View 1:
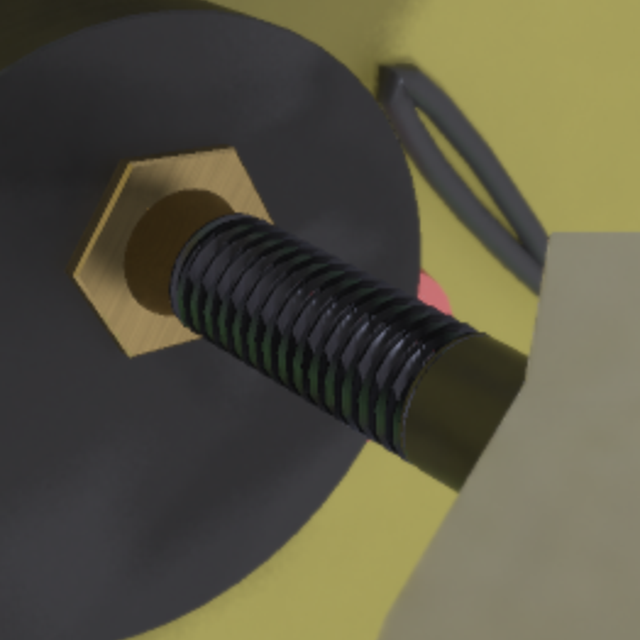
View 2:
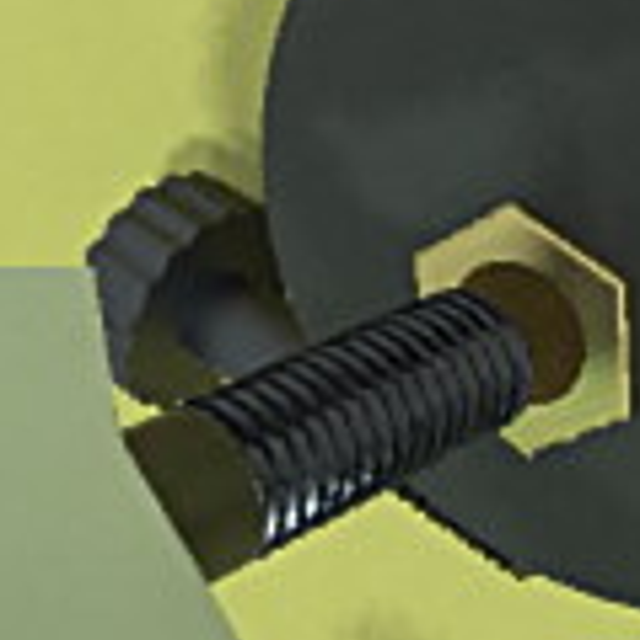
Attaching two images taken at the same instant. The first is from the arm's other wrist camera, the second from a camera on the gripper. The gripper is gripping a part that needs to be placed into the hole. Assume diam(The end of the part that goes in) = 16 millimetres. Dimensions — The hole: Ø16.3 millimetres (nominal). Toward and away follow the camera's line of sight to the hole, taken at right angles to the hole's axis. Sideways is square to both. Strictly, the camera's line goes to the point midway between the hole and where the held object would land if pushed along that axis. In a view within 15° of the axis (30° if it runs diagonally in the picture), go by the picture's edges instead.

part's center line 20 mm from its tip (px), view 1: x=335, y=335
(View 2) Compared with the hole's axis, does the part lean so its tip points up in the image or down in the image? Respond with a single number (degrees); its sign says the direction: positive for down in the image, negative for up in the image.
+1.4
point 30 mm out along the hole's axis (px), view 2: x=324, y=436
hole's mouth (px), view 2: x=515, y=334
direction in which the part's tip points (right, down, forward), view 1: [-0.79, -0.35, 0.50]
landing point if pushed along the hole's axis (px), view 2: x=515, y=334
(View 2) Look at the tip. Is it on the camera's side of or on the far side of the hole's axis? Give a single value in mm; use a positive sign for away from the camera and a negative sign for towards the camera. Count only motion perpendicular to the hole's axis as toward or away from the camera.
0.0
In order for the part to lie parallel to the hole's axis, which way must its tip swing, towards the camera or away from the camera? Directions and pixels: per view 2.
towards
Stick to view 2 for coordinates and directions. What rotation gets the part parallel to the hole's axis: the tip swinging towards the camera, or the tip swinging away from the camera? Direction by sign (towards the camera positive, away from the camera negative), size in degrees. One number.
+1.5
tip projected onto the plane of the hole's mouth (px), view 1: x=184, y=252
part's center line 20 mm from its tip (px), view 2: x=340, y=421
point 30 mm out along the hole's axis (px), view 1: x=348, y=337
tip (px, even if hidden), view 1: x=223, y=272
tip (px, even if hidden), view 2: x=469, y=358
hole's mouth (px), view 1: x=184, y=253
